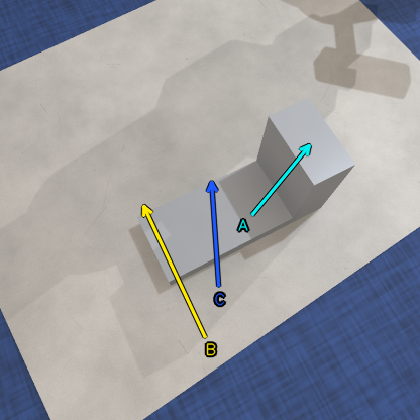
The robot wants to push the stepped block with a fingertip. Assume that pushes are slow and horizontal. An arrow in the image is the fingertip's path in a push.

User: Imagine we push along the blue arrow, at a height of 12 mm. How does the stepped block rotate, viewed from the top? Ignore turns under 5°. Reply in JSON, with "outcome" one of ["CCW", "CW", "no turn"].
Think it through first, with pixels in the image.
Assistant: The push goes from (218, 285) to (211, 182).
In the image, it goes mostly up.
The center of mass is at (262, 189). Projected to the push's height, it's at (260, 196).
The push's line passes left of the center of mass.
Pushing up, left of the center of mass, turns it clockwise.
Answer: {"outcome": "CW"}
